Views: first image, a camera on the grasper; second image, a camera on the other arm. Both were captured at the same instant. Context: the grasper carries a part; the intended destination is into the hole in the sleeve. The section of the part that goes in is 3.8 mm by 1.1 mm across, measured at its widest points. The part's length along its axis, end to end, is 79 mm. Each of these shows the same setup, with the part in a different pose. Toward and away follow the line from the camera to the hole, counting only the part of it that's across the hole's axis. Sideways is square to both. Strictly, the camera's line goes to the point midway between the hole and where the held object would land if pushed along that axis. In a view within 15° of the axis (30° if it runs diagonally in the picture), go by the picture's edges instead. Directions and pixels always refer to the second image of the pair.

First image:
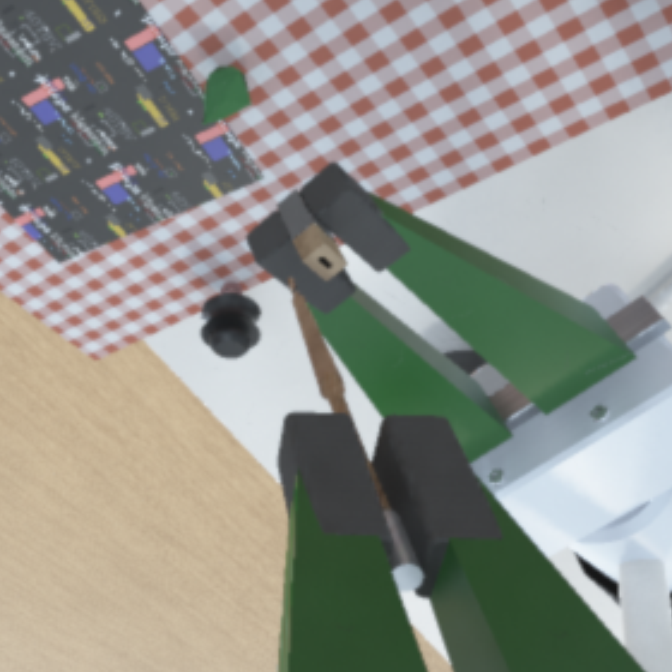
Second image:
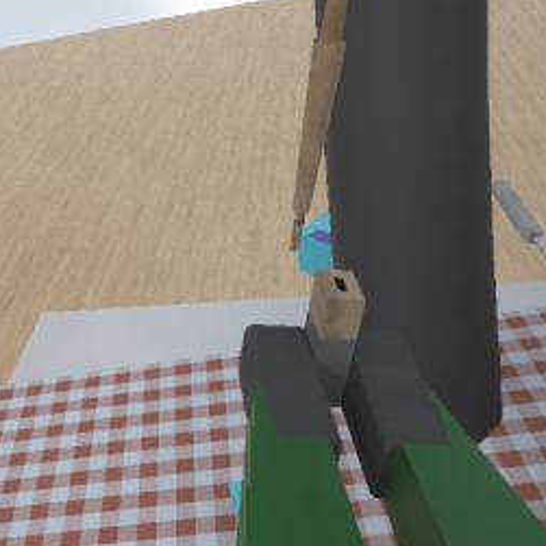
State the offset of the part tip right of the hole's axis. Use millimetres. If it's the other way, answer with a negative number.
-8.7
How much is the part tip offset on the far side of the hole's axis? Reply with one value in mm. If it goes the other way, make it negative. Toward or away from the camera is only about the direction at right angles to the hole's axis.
1.9

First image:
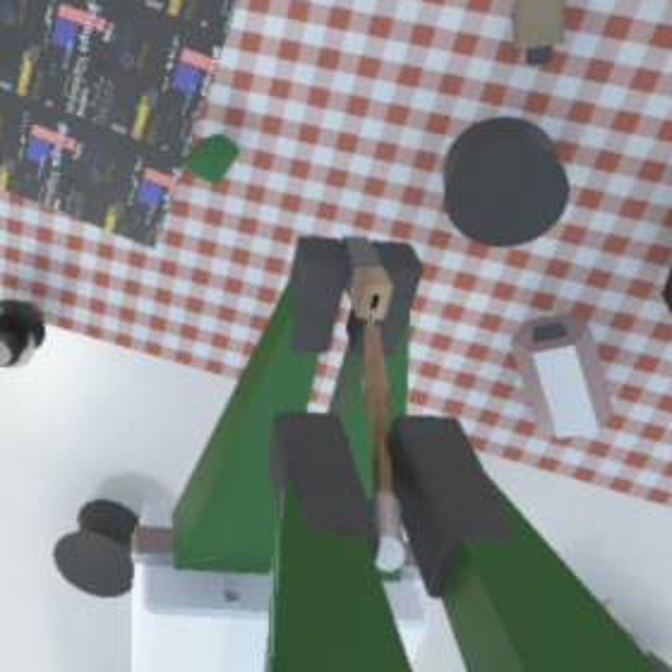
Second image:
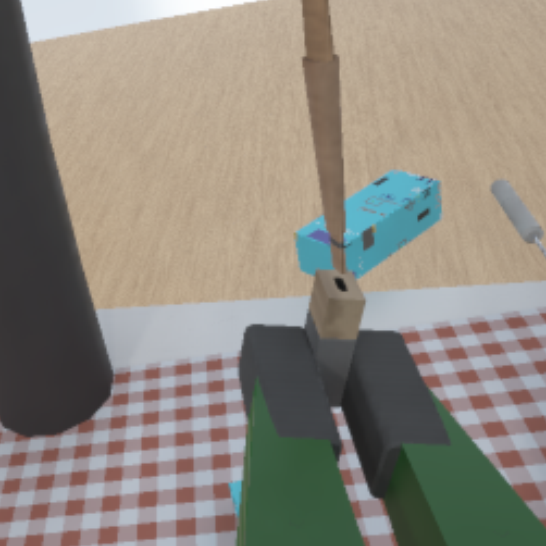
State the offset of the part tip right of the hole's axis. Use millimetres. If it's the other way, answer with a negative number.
-0.7
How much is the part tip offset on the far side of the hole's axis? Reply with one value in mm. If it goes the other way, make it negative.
-2.3

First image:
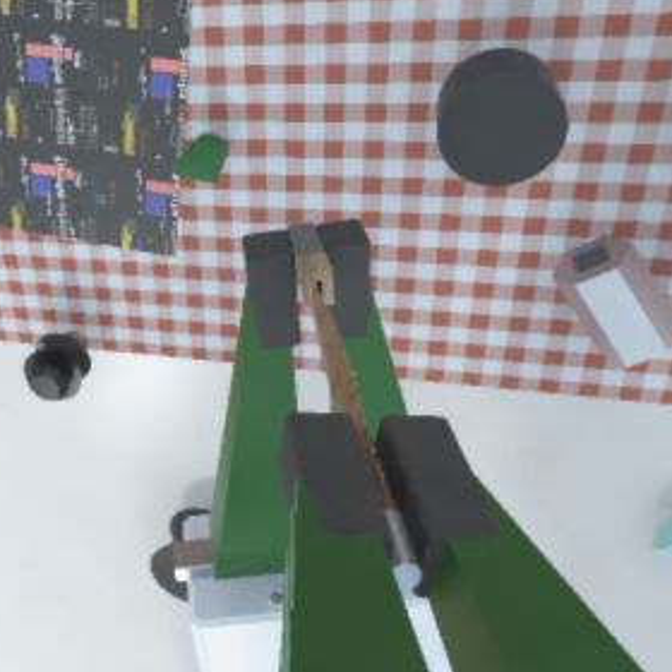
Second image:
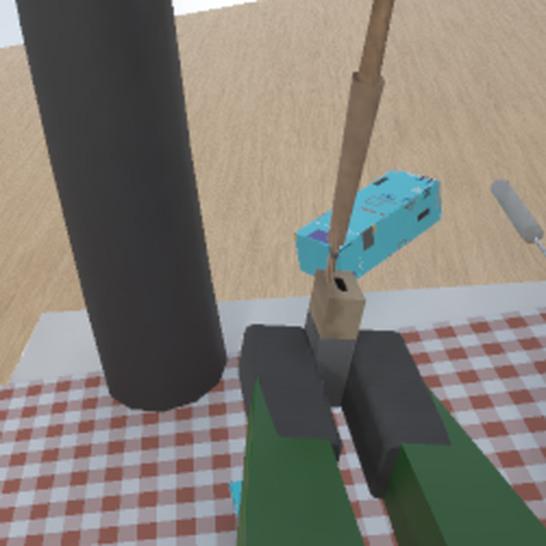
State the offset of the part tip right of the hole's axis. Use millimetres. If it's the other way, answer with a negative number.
-2.1
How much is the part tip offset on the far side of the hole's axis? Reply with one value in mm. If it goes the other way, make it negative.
0.9

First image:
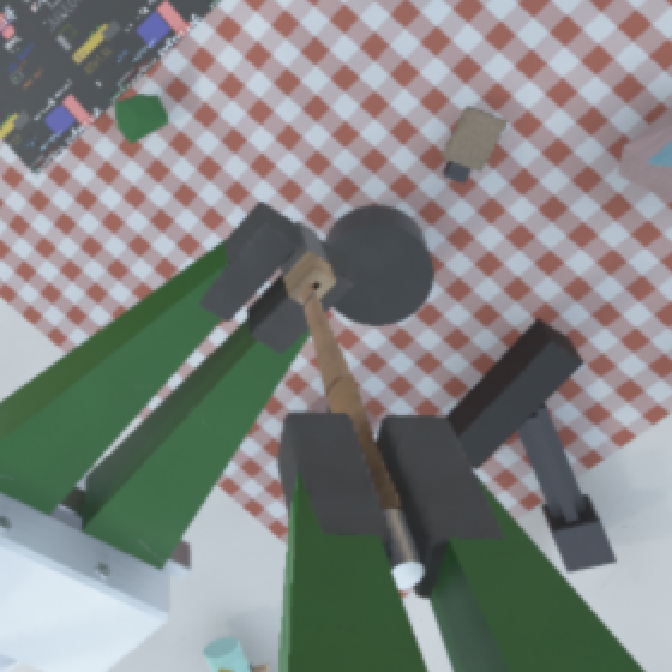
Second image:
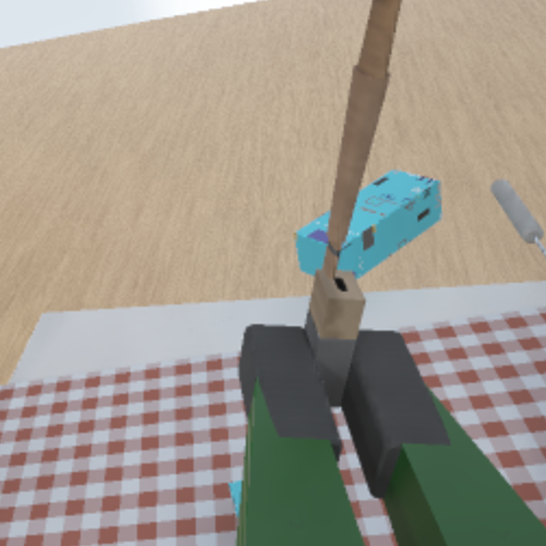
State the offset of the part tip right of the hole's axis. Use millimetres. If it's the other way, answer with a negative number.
-2.3

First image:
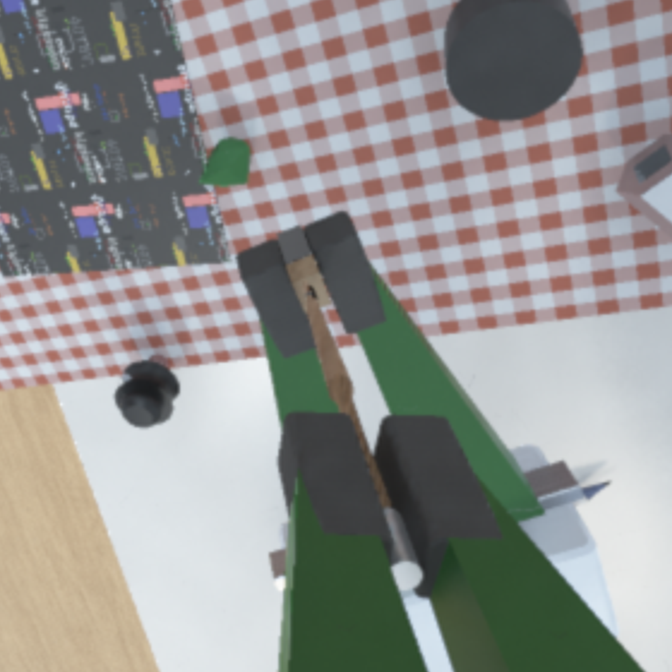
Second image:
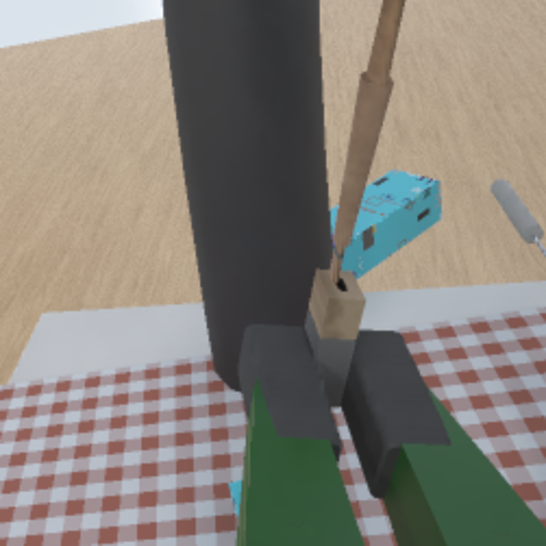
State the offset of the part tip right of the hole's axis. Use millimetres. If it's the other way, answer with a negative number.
-1.4
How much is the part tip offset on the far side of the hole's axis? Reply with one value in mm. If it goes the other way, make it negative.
1.6
